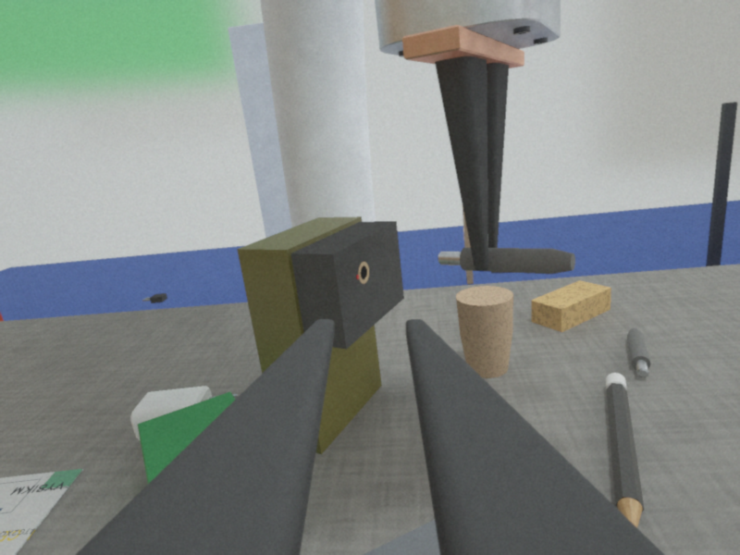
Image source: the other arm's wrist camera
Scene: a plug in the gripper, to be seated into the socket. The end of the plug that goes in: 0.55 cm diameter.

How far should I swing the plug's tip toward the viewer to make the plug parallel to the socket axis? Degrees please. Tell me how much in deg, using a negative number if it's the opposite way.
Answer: 9

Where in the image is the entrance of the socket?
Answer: (363, 272)

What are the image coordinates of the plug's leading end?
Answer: (440, 258)

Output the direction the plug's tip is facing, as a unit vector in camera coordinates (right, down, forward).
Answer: [-0.80, -0.05, 0.60]

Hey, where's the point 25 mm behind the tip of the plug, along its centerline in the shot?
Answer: (498, 259)

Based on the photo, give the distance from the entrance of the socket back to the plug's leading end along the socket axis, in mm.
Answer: 33.8 mm

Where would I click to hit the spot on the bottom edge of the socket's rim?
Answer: (363, 279)

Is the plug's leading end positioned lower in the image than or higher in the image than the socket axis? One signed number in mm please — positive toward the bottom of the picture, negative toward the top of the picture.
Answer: -7.2

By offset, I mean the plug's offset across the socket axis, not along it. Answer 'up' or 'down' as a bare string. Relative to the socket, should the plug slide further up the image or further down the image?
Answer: down

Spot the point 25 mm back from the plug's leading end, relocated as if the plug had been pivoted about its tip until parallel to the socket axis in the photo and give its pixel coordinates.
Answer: (501, 259)

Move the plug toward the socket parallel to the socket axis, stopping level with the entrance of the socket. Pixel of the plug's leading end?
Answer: (367, 256)
